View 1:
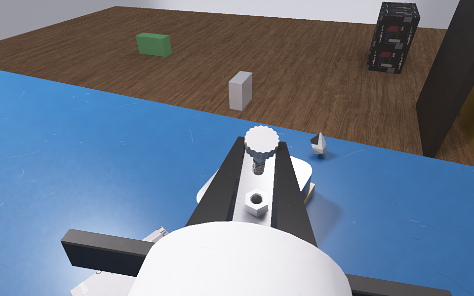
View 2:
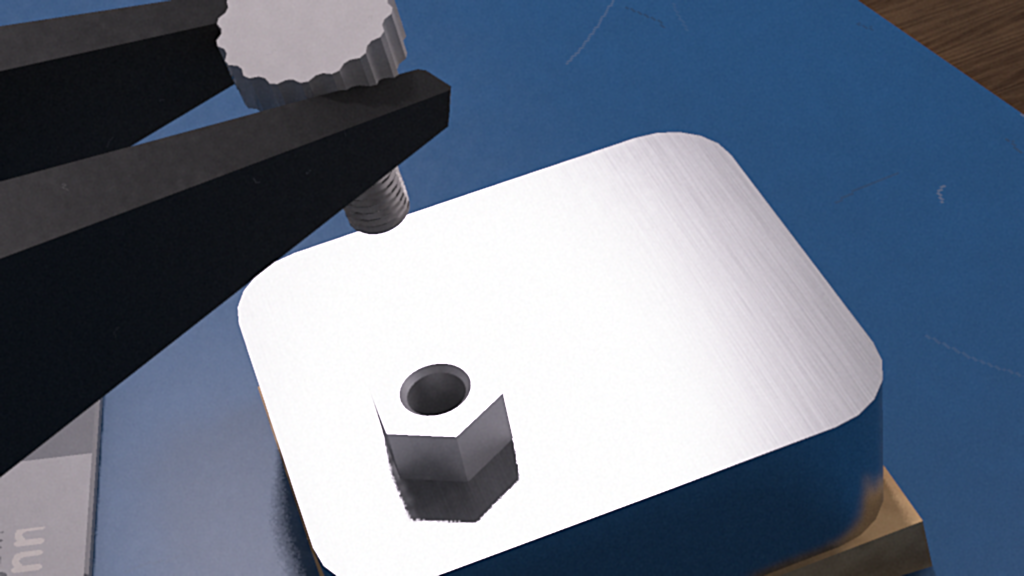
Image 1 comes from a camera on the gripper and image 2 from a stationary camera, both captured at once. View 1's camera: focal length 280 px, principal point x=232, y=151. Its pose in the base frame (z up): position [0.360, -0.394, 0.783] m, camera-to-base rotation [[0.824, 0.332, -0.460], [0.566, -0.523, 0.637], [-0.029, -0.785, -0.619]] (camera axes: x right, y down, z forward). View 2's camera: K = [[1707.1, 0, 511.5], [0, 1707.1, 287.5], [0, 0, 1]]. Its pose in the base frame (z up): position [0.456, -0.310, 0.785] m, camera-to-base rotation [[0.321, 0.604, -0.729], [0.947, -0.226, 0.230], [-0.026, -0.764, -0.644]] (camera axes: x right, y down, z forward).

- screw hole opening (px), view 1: x=256, y=198
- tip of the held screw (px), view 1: x=257, y=170
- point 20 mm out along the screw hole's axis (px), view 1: x=255, y=181
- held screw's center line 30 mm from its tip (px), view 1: x=261, y=142
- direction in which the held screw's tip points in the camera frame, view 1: [0.01, 0.58, 0.81]
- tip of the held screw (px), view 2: x=379, y=210
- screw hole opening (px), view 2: x=435, y=389
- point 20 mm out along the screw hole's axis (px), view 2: x=406, y=282
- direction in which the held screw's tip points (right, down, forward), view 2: [0.18, 0.58, 0.80]
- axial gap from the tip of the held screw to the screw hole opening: 35.5 mm
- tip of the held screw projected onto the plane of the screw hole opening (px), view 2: x=432, y=410
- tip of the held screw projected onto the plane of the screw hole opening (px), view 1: x=259, y=202
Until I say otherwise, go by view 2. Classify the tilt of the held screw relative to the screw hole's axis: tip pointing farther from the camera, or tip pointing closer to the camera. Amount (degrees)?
farther, 11°
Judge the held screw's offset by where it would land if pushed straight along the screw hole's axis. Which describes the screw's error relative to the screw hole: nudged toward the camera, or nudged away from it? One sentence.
It's nudged toward the camera.
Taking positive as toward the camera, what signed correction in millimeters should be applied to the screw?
-3.8 mm
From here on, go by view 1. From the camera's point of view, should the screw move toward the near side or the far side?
Toward the far side.
